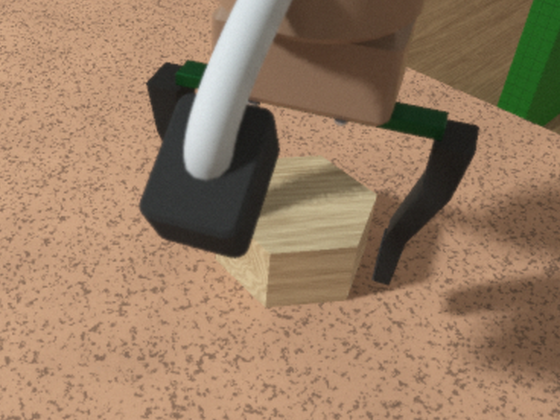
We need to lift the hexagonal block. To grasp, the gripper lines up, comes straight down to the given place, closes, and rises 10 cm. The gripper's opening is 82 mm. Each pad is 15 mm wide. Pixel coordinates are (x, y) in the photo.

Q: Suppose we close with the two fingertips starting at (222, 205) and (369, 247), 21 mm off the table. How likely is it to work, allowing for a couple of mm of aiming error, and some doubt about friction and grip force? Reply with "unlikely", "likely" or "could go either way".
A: likely
